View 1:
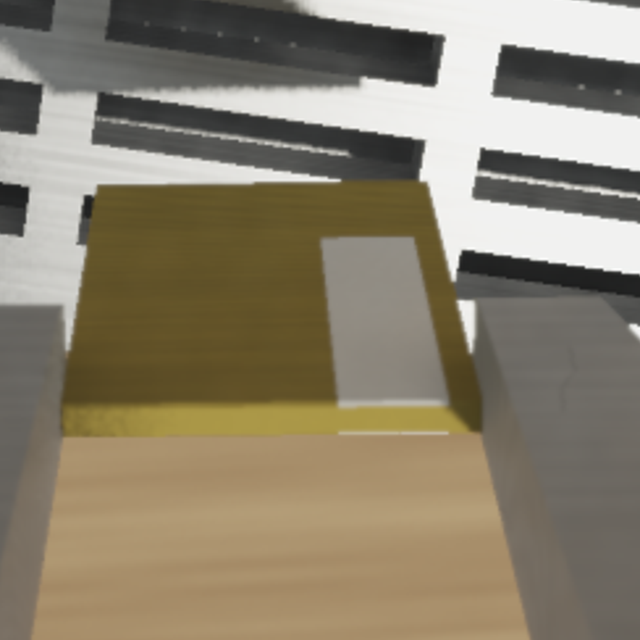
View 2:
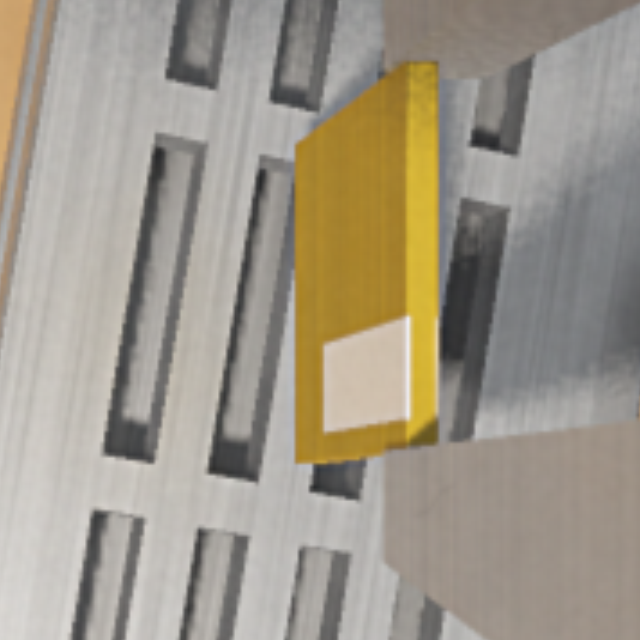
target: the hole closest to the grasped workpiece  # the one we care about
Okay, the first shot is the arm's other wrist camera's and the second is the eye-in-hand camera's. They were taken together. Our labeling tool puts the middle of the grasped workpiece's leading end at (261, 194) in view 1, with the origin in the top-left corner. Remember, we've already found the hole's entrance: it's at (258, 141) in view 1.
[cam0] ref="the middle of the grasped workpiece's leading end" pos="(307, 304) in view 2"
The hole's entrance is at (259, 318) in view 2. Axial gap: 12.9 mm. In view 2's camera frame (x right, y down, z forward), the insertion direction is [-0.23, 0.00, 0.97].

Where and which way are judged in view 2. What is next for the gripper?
Roll the grasped workpiece 10° clockwise, as seen from its back end. Then push it straight in.

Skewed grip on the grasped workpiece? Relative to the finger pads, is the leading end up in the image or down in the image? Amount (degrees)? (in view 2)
0°
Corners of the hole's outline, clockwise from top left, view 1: (97, 91), (427, 139), (417, 191), (90, 144)
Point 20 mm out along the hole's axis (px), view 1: (262, 241)
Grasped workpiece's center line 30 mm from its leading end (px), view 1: (270, 402)
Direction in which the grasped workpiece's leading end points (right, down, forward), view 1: [0.02, -0.29, 0.96]
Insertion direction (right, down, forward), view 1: [0.02, -0.25, 0.97]
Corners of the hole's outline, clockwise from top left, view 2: (259, 153), (311, 164), (258, 483), (206, 473)
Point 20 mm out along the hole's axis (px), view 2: (324, 293)
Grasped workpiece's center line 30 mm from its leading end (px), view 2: (414, 258)
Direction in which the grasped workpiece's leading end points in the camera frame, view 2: [-0.20, 0.00, 0.98]
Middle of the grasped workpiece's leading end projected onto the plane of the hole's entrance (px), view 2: (266, 319)
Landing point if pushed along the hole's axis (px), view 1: (259, 134)
